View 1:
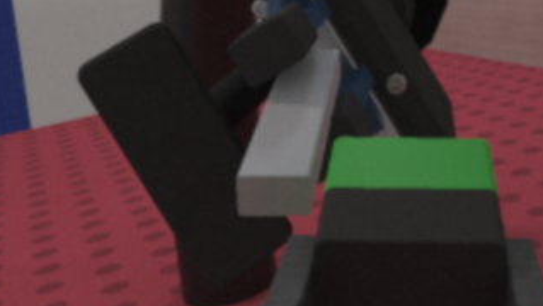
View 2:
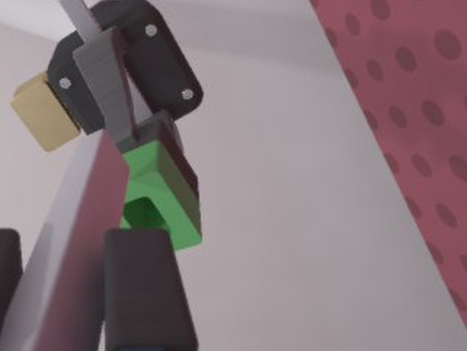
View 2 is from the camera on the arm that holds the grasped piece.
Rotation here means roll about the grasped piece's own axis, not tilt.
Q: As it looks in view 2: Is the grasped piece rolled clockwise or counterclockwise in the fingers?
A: Counterclockwise

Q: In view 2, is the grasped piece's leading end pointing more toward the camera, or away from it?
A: Away

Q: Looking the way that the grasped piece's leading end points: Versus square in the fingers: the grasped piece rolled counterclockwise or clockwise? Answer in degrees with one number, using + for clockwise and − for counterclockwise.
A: -32
